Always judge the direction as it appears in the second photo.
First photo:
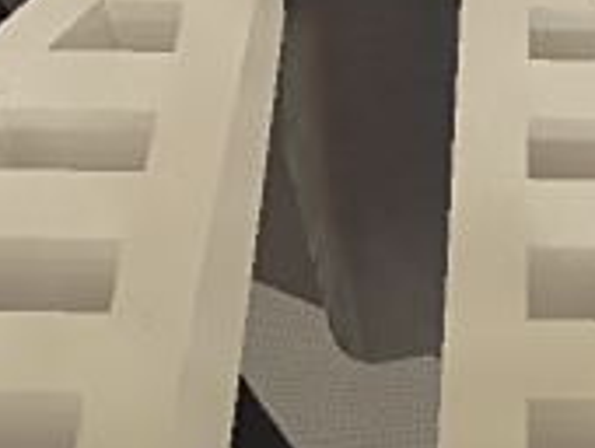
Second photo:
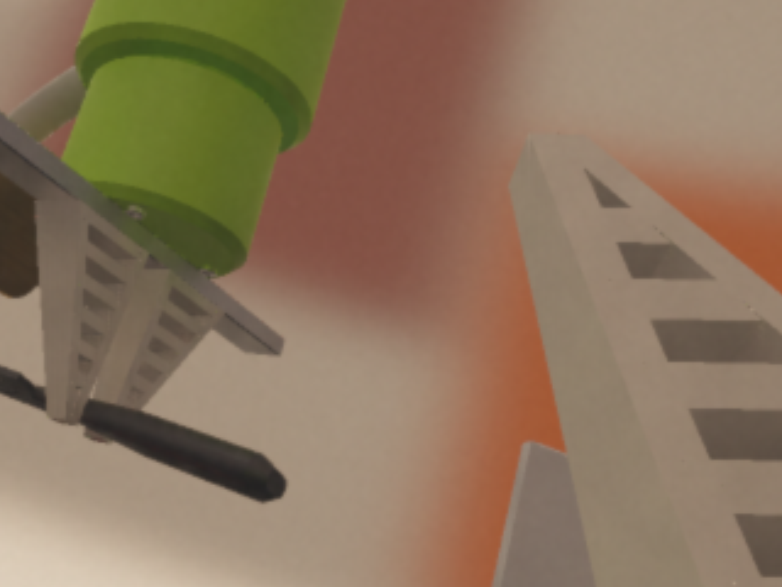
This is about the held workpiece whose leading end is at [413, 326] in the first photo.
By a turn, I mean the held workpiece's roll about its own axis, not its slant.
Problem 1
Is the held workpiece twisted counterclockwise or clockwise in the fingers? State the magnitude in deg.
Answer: 11° clockwise
